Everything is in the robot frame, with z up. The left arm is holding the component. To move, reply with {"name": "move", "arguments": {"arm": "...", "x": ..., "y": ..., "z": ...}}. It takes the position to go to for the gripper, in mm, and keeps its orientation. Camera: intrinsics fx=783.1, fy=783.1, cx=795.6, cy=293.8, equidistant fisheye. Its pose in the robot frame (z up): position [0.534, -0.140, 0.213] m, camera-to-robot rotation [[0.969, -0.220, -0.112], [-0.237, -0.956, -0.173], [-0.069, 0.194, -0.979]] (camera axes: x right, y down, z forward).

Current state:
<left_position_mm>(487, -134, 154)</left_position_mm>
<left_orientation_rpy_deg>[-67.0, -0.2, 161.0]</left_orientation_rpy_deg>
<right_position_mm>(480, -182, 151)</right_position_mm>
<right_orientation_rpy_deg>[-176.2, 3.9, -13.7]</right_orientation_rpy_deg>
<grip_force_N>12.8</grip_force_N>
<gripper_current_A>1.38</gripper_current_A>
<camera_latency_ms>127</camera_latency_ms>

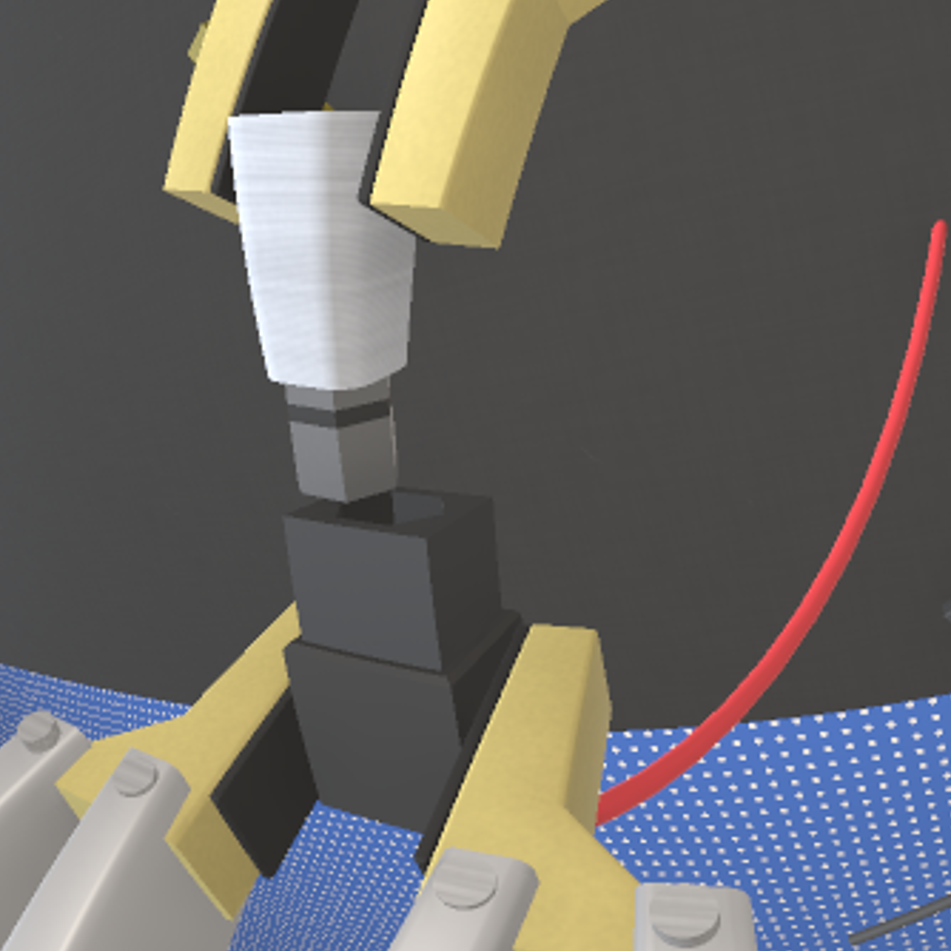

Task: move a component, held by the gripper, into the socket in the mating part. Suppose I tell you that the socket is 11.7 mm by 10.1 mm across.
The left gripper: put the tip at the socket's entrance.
{"name": "move", "arguments": {"arm": "left", "x": 493, "y": -136, "z": 157}}
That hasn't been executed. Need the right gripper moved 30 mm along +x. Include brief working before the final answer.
Now at (480, -182, 151)
Move by (30, 0, 0)
x: 480 + 30 = 510
y: -182 + 0 = -182
z: 151 + 0 = 151
Final answer: {"name": "move", "arguments": {"arm": "right", "x": 510, "y": -182, "z": 151}}
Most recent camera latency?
127 ms
